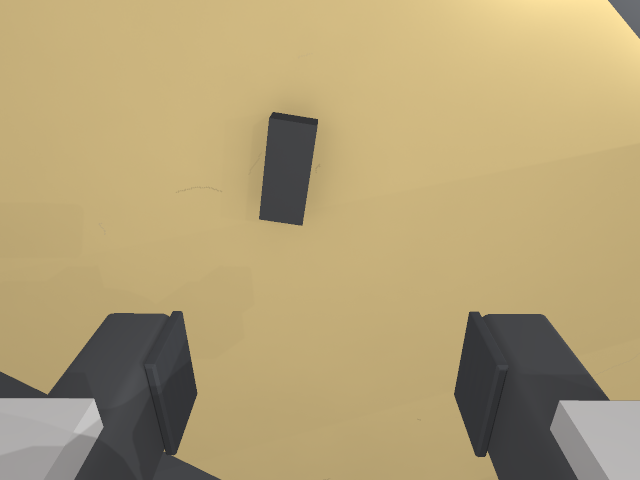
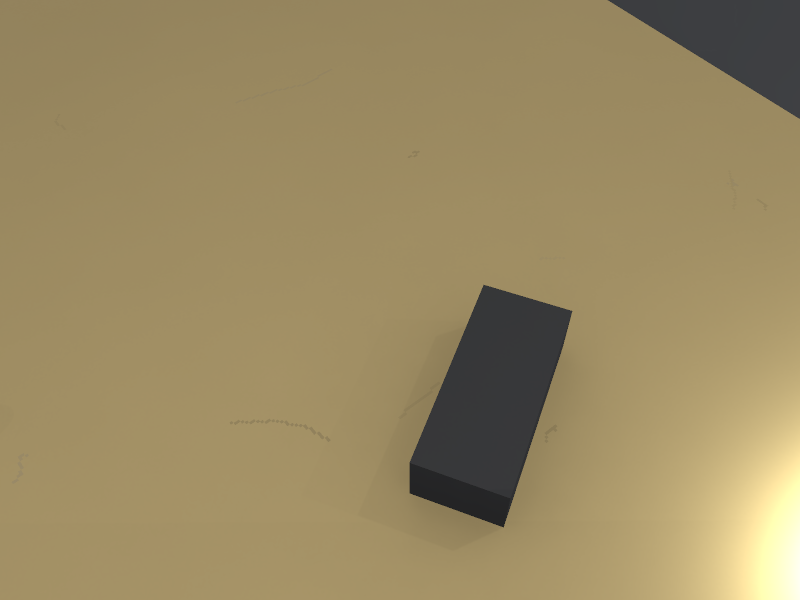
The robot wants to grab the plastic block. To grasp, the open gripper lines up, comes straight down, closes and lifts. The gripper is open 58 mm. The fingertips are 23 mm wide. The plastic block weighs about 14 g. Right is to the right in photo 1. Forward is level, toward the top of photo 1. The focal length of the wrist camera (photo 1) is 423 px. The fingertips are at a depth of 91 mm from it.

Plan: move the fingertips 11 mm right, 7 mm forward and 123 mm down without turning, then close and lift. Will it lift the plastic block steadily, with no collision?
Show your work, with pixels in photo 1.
Open fingertips: [287, 162] and [411, 162]
Their height above the table: 7 mm
Way in: a finger hits the plastic block at [262, 187].
Answer: No

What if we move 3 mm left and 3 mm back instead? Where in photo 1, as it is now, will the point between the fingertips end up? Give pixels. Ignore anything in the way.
[310, 365]

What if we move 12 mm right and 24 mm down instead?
[371, 292]
